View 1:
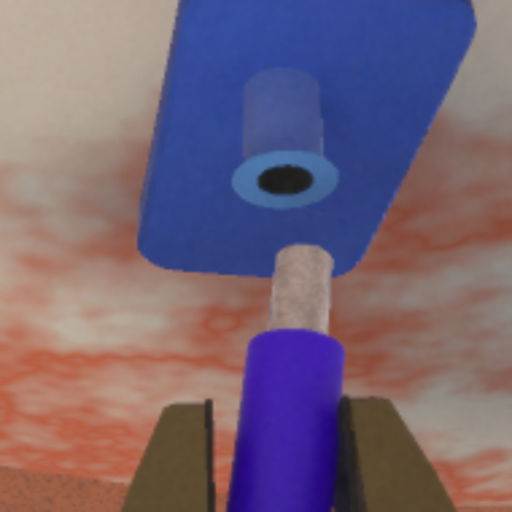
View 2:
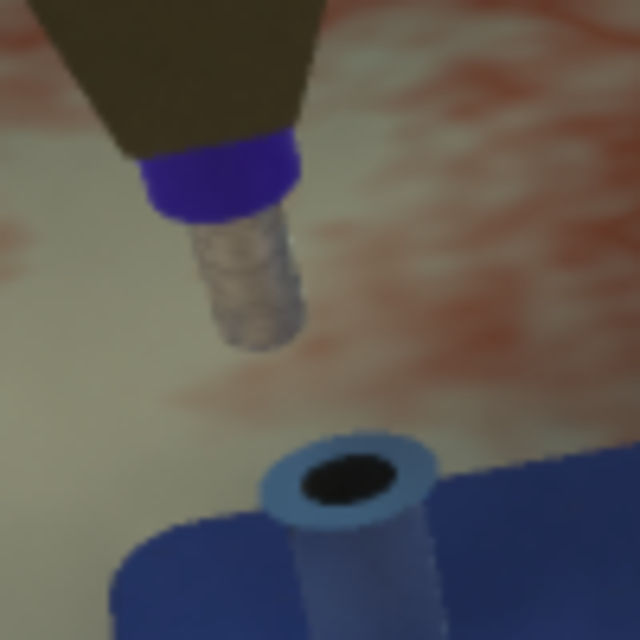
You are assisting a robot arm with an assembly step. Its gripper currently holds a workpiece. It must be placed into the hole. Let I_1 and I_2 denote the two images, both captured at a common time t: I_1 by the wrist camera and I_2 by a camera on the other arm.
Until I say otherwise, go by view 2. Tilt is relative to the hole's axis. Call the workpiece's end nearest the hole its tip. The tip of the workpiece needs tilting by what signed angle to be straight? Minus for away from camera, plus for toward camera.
+7°
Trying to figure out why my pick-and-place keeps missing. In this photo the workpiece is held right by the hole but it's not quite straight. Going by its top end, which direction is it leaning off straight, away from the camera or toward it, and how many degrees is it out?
Toward the camera, 7°
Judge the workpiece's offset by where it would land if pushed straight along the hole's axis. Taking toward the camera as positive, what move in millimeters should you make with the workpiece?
1.1 mm
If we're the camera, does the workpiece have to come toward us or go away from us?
toward us
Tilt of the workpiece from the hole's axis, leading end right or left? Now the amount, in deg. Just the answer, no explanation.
Right, 2 degrees
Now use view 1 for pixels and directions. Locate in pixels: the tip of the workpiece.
(304, 253)
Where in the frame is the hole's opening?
(285, 180)
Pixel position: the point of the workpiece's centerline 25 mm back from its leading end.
(281, 490)
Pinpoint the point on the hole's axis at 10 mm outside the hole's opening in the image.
(288, 262)
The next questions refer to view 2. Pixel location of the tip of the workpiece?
(265, 332)
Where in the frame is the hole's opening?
(348, 480)
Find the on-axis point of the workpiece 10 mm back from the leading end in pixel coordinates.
(228, 194)
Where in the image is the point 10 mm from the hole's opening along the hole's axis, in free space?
(320, 339)
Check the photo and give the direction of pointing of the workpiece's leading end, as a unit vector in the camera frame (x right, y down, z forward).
[0.07, 0.75, 0.66]
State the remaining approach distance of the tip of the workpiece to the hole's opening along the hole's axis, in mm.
10.6 mm
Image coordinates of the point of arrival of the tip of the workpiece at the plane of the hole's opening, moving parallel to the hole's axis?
(297, 481)
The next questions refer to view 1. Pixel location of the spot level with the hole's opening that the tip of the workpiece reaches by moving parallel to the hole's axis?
(300, 164)
